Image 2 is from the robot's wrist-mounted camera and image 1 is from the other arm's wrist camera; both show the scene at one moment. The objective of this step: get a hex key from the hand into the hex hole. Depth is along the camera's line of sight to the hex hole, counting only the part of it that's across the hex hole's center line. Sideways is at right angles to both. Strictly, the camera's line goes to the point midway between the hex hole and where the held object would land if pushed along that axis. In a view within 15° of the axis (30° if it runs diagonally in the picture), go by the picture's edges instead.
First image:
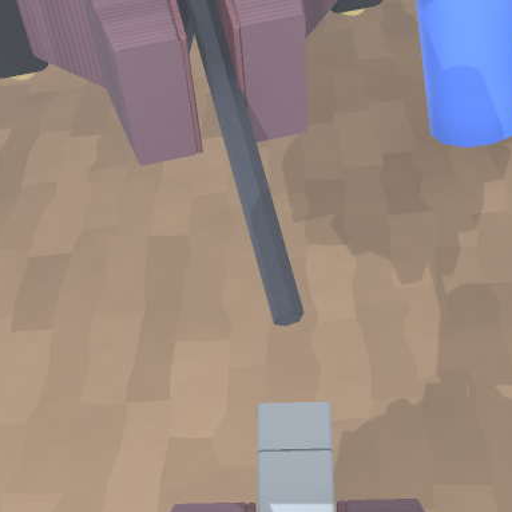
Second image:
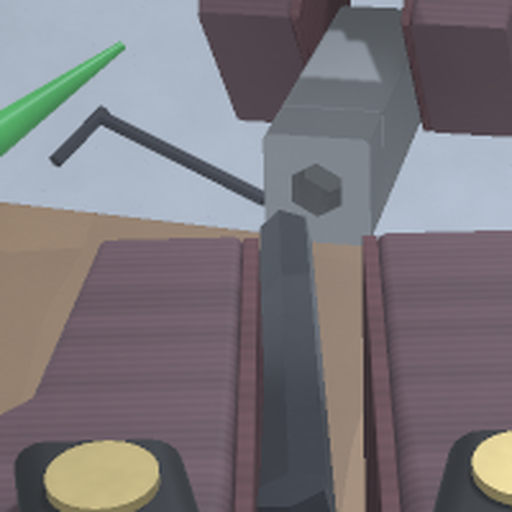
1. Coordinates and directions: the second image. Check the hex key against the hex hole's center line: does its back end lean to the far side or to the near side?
near side

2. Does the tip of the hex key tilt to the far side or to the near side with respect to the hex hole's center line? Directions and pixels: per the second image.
far side

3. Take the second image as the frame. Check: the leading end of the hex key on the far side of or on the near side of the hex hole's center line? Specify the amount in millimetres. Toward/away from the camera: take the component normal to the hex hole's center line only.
1.9 mm to the near side

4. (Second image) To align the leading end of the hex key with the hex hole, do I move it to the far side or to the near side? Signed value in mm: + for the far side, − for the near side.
1.9

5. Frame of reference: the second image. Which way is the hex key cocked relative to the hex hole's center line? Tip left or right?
left

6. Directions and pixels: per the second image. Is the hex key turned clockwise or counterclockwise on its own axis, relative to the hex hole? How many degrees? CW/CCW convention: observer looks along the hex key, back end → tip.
13 degrees counterclockwise

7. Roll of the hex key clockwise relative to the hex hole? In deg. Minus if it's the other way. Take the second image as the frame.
-13
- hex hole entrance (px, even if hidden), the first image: (294, 419)
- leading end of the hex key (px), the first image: (289, 320)
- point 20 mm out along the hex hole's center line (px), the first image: (290, 266)
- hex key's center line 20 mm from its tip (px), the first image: (246, 164)
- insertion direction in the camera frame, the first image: [0.02, 0.93, -0.38]
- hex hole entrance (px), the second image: (317, 190)
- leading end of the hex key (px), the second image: (285, 234)
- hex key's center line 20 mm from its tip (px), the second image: (290, 330)
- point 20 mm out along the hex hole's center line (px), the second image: (253, 317)
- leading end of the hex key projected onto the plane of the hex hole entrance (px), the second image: (320, 166)
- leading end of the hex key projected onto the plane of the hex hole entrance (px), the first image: (291, 412)

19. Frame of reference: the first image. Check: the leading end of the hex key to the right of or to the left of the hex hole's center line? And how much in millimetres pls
0.3 mm left

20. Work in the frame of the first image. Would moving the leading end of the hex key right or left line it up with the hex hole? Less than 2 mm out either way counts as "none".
none
